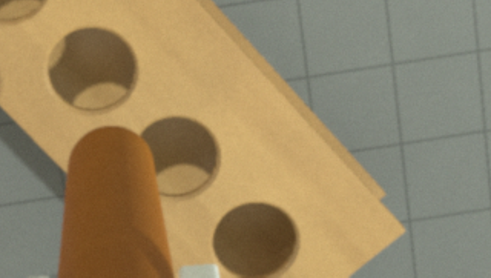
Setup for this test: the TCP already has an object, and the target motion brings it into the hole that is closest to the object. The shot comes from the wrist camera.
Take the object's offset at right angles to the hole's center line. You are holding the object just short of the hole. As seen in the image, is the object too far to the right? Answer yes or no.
Yes
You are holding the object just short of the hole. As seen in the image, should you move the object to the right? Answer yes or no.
No
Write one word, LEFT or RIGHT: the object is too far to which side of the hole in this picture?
RIGHT
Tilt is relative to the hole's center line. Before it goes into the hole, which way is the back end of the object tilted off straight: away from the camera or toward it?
The back end is tilted 7° toward the camera.
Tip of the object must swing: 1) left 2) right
2
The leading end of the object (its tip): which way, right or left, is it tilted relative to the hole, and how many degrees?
Left, 2°
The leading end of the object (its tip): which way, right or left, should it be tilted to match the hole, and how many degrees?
Right, 2°
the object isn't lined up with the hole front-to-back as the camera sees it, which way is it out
back, away from the camera
